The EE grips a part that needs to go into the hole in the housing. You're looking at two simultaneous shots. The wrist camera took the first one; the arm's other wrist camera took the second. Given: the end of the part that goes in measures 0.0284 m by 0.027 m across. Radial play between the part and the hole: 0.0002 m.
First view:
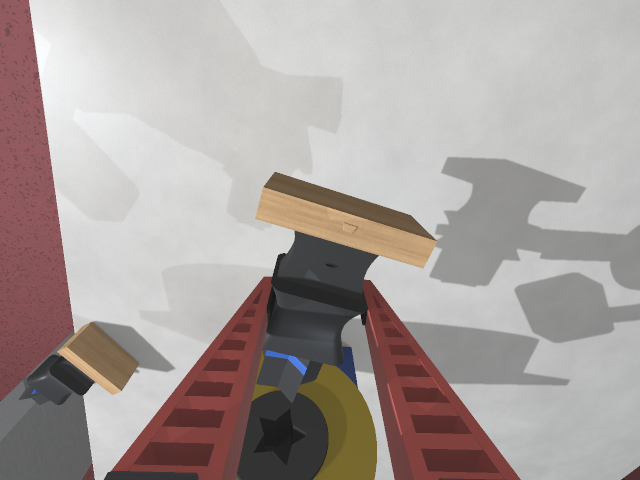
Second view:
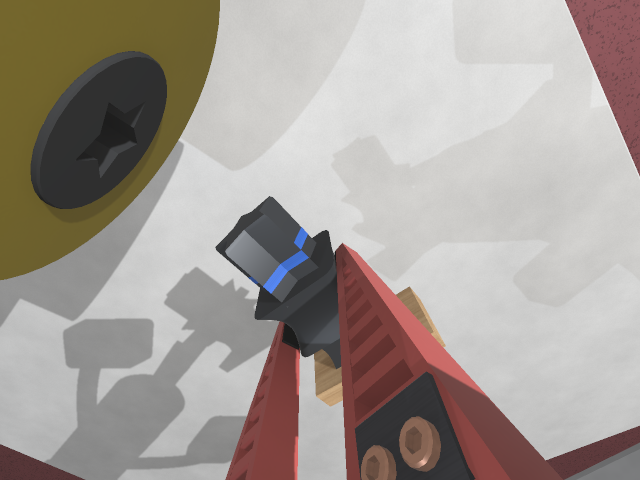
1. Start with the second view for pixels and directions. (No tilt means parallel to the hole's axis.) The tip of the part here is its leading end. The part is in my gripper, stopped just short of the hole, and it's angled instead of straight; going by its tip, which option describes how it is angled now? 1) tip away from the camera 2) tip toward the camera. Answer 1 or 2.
2

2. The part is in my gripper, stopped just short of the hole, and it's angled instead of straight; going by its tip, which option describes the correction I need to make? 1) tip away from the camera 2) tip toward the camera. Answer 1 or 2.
1

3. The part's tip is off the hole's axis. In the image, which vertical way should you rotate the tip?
Down

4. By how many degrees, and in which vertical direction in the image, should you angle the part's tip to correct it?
12° down

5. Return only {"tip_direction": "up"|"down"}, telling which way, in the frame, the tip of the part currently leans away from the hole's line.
{"tip_direction": "up"}

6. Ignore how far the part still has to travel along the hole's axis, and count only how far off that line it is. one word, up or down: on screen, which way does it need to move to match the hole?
up

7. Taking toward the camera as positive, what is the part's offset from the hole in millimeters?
-1.6 mm

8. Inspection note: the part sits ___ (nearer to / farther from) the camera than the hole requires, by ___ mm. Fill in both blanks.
Farther from, 1.6 mm

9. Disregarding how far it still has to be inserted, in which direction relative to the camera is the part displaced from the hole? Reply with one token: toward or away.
away
